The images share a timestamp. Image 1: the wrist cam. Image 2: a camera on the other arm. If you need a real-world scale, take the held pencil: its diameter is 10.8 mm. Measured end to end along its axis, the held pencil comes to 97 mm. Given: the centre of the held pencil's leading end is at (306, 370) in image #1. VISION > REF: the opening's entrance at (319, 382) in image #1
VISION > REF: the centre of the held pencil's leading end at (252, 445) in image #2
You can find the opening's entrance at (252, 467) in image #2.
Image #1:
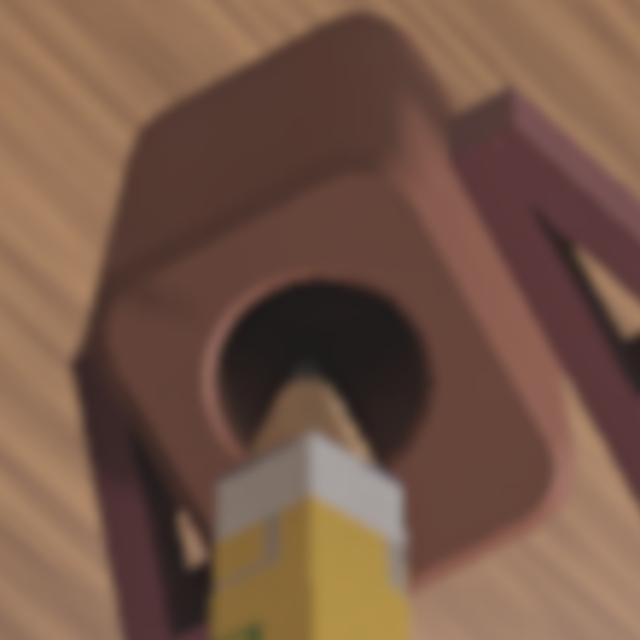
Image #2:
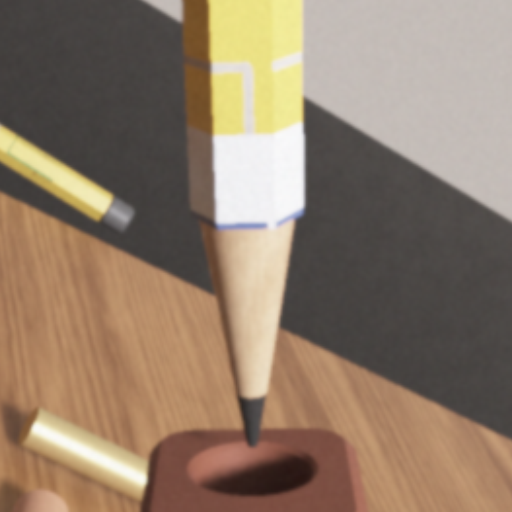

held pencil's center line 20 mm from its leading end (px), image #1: (308, 494)
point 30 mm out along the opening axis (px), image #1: (313, 548)
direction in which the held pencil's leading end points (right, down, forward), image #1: [-0.01, -0.31, 0.95]
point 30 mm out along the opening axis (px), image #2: (249, 181)
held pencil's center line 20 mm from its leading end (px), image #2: (248, 263)
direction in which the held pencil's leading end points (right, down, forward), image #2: [0.02, 0.91, 0.41]
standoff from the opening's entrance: 2 mm
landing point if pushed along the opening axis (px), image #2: (252, 461)
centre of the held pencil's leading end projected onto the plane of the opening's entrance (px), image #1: (307, 361)

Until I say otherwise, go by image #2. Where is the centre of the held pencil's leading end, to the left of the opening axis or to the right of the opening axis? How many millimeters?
0 mm

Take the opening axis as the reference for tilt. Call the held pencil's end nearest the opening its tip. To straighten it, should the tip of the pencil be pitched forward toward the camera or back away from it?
The tip should be pitched forward toward the camera.

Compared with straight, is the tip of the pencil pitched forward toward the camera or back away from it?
The tip is pitched back away from the camera.

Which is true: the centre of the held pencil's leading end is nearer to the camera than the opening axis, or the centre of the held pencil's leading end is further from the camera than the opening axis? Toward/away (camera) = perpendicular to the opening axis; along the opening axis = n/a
further

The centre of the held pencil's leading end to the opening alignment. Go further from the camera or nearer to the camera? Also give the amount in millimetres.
1 mm nearer

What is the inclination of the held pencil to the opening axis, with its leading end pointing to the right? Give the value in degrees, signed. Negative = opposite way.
+1

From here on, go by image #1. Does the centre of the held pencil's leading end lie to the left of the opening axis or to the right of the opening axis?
left

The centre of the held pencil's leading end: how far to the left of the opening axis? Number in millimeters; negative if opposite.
+1
